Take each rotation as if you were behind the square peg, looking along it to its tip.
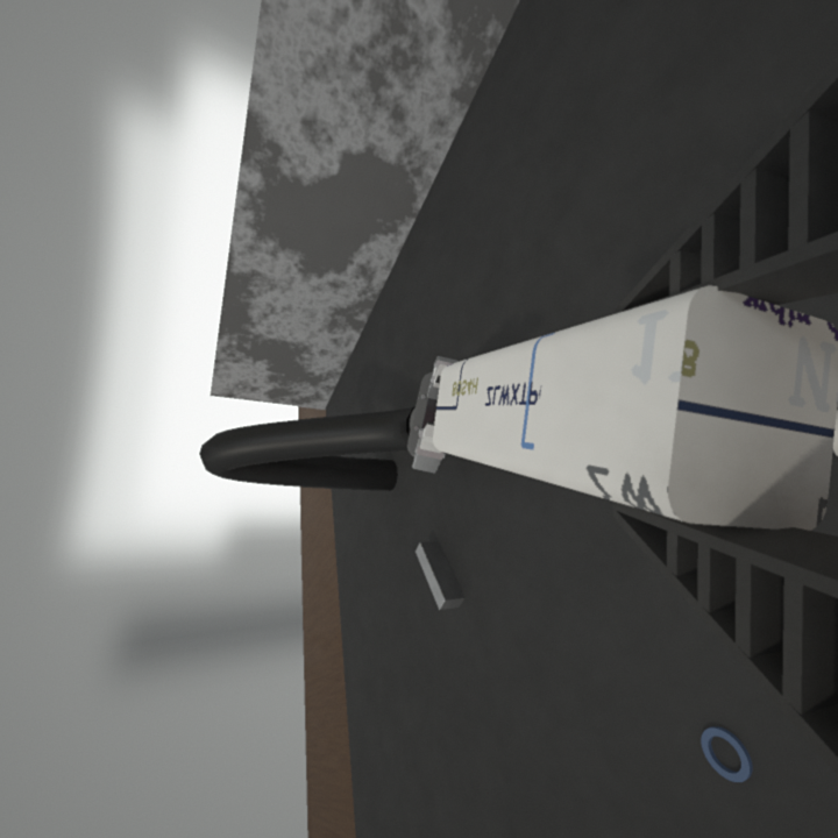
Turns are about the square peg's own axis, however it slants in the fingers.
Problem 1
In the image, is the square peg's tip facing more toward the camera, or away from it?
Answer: away
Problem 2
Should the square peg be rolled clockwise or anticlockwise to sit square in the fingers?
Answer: anticlockwise
